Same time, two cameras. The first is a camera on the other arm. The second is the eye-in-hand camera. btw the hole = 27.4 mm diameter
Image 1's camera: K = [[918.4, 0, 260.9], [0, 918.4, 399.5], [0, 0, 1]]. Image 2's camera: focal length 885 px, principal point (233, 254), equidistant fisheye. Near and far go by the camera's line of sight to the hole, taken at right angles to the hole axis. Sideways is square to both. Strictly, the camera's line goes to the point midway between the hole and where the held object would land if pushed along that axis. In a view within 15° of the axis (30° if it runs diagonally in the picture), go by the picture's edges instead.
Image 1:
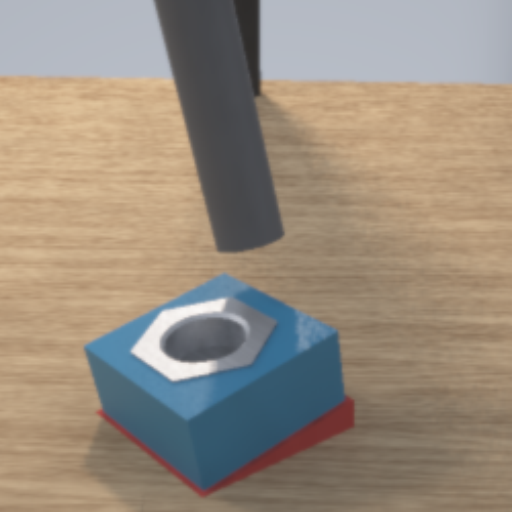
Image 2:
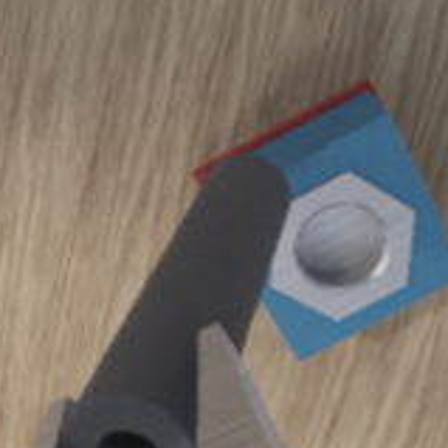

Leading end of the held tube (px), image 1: (250, 241)
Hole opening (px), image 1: (204, 336)
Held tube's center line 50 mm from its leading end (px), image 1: (215, 94)
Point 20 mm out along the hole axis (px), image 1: (193, 283)
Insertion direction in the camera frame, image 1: [0.13, 0.79, 0.60]
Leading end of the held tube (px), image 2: (247, 195)
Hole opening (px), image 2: (342, 248)
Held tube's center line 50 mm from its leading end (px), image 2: (209, 280)
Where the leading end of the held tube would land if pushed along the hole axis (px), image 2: (243, 178)
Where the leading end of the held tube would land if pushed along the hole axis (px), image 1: (256, 278)
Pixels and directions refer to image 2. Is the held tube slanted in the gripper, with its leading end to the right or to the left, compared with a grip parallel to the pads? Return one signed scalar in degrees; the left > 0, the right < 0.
-14
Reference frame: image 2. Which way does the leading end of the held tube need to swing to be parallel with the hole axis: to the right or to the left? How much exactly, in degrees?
Left, 15 degrees
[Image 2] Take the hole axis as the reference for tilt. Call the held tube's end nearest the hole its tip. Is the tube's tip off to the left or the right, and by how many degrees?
The right, 15°
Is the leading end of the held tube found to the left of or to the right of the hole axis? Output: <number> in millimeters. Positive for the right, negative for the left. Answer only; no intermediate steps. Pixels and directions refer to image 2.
-20.3
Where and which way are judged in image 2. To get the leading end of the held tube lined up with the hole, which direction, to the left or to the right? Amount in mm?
Right, 20.3 mm
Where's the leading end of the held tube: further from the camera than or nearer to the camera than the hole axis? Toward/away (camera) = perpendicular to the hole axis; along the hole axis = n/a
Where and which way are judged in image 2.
Nearer
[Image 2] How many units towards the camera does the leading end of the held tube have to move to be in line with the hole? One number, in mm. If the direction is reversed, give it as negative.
-32.2
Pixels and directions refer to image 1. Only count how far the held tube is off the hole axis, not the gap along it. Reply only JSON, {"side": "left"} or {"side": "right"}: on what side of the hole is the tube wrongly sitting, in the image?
{"side": "right"}
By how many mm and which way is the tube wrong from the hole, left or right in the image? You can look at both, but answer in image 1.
21.1 mm right
